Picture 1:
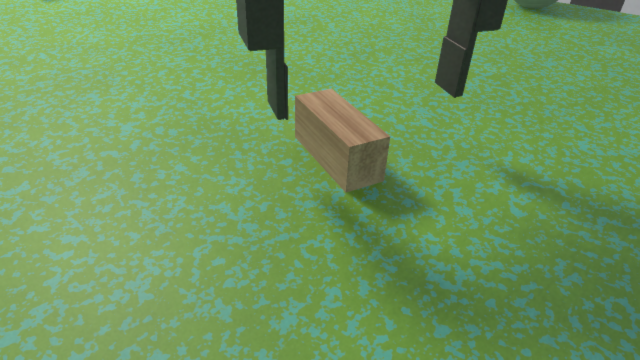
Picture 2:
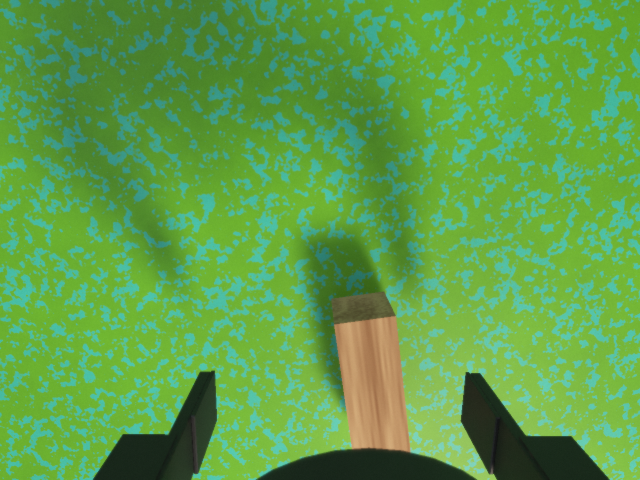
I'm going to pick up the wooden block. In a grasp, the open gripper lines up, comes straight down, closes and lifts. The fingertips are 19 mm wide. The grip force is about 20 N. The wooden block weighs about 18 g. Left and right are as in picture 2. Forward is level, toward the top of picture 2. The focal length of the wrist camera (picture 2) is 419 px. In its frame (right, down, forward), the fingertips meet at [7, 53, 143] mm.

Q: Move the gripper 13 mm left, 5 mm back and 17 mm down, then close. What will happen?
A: It's held firmly, and lifts cleanly.

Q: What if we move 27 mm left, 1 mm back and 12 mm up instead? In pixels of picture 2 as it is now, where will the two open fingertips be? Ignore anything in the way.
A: [121, 420] and [390, 421]

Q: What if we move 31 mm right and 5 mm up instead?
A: [308, 402] and [561, 403]

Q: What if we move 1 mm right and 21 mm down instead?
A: [231, 363] and [447, 365]

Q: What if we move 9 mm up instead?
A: [209, 411] and [472, 413]
